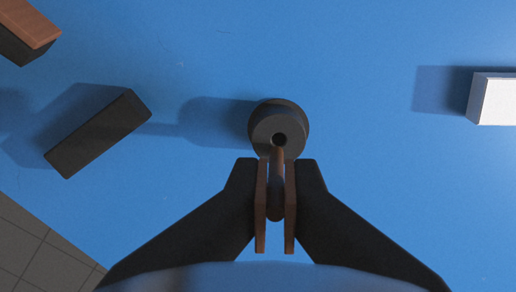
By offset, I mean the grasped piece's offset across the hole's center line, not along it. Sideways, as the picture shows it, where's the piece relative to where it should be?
Too far left
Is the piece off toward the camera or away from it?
away
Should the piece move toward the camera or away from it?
toward
